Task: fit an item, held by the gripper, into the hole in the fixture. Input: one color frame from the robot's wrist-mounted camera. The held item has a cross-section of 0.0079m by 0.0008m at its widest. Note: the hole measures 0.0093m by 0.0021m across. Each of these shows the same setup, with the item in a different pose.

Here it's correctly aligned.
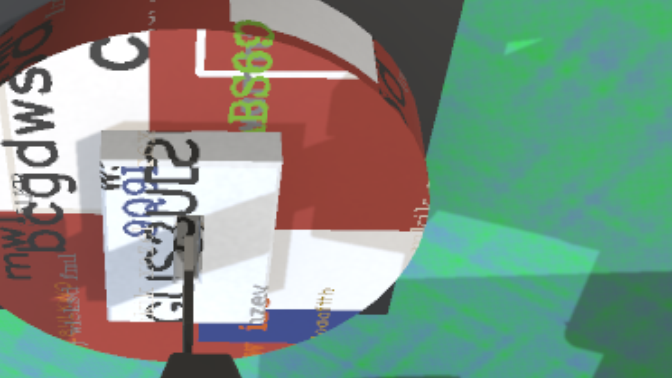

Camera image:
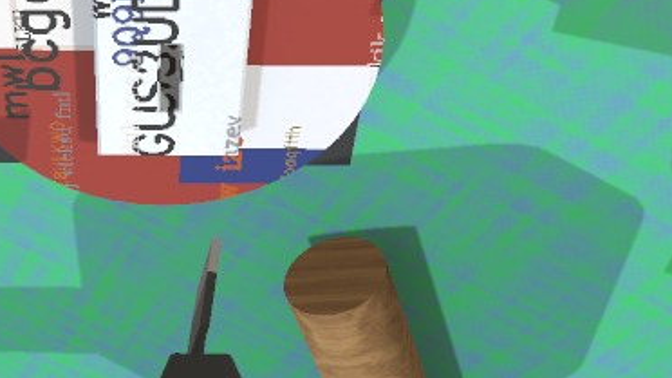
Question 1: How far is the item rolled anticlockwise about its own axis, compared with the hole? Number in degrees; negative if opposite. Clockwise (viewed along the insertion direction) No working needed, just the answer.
-8.3
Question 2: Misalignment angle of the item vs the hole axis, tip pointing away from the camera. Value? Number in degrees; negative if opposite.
0.6
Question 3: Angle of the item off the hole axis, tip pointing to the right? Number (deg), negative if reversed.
7.9
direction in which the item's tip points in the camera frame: [0.15, -0.79, 0.60]

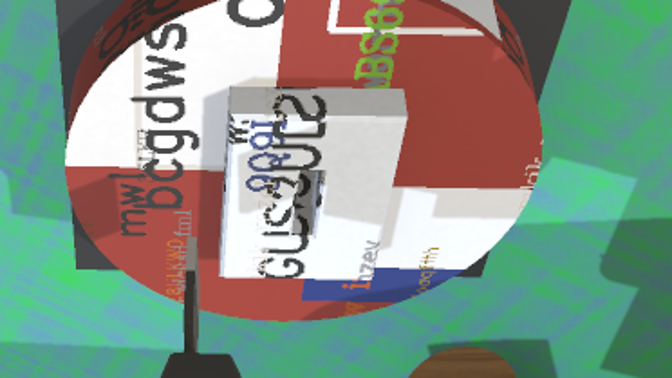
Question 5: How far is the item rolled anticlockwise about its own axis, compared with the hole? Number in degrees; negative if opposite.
3.9
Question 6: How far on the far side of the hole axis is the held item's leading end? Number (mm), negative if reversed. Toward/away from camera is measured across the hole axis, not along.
-1.1
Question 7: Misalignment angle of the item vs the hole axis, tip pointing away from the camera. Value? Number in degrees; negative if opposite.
0.4
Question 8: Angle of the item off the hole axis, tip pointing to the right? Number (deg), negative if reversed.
1.5
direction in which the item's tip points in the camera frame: [0.06, -0.79, 0.61]

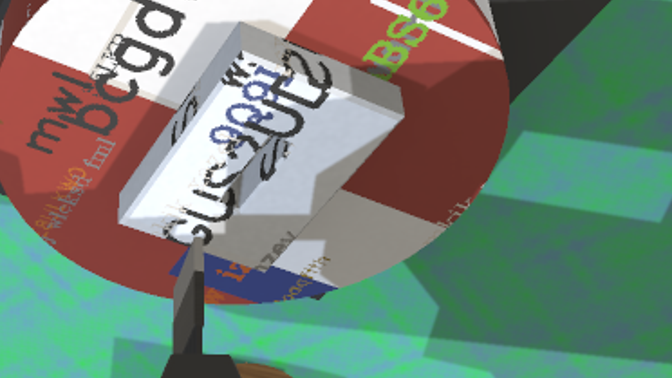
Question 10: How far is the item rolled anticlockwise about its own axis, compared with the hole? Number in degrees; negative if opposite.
13.5
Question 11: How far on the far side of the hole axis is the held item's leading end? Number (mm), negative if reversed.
8.6
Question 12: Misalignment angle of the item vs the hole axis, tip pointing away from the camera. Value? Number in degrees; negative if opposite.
-0.2
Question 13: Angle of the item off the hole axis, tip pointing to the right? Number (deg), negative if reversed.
1.0
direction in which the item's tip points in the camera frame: [0.03, -0.80, 0.60]

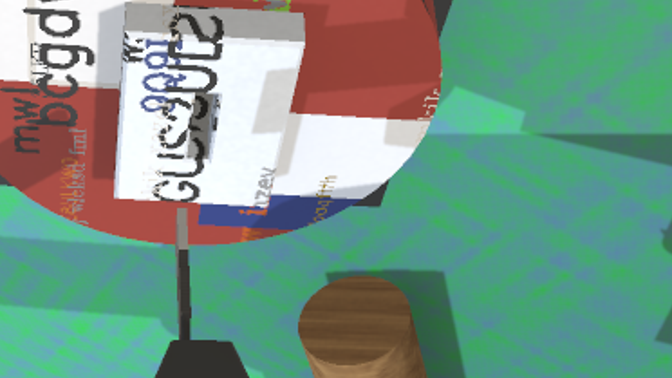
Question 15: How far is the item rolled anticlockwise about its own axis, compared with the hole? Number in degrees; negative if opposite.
4.0
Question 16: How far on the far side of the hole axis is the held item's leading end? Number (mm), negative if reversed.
-0.3
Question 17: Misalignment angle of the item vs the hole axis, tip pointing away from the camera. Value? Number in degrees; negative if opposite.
-9.9
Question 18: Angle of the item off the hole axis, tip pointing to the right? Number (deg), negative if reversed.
-2.5
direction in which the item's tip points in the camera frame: [-0.02, -0.92, 0.40]
